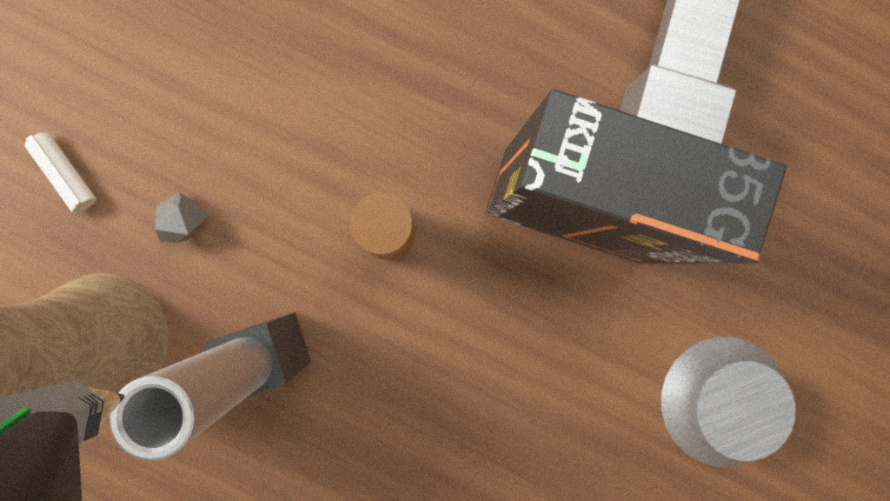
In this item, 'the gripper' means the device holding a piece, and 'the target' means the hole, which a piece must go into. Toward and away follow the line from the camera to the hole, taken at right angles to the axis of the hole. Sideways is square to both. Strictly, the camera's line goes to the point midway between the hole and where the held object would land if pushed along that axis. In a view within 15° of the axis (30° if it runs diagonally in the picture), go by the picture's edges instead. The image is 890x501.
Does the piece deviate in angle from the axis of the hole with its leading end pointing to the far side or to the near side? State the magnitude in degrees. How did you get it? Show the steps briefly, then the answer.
If it were straight, the piece would be seen about 23° from end-on
It's seen about 17° from end-on
Its back end leans 23 - 17 = 6° to the near side, so its leading end points to the far side
=> 6° to the far side
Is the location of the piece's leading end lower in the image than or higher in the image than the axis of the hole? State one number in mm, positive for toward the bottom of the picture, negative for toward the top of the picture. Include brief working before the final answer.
Leading end at (121, 396), hole at (151, 418)
Gap along the axis ≈ 10.6 mm
Pushed straight in, it lands at (146, 385)
Its miss has a component of 31.5 px toward the top of the picture
Scale that way ≈ 5.74 px/mm
Offset = 31.5 / 5.74 = 5.5 mm
=> -5.5
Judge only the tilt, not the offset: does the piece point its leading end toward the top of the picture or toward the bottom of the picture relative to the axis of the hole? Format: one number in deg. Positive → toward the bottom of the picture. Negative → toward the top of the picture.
1
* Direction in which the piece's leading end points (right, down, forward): [-0.11, 0.09, 0.99]
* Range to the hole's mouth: 13.9 cm
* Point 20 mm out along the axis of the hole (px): (101, 447)
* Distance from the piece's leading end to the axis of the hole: 5.8 mm
